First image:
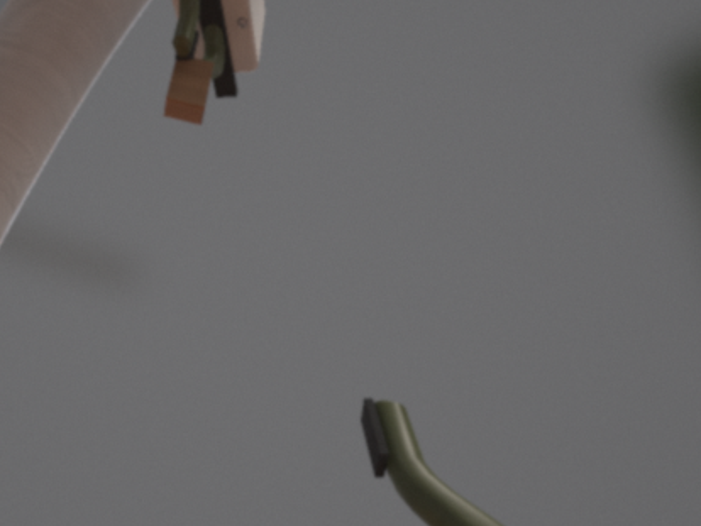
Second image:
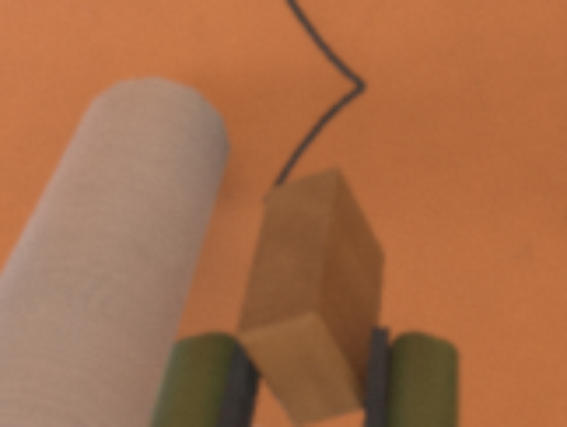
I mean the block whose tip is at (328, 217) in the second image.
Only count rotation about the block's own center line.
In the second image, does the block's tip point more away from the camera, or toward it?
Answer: Away
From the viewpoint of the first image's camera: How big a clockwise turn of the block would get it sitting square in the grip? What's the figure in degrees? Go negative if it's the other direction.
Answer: -21.0
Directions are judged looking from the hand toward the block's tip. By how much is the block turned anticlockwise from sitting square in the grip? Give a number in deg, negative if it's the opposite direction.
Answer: 21.0
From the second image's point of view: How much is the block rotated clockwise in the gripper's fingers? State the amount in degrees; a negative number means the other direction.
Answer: -21.0
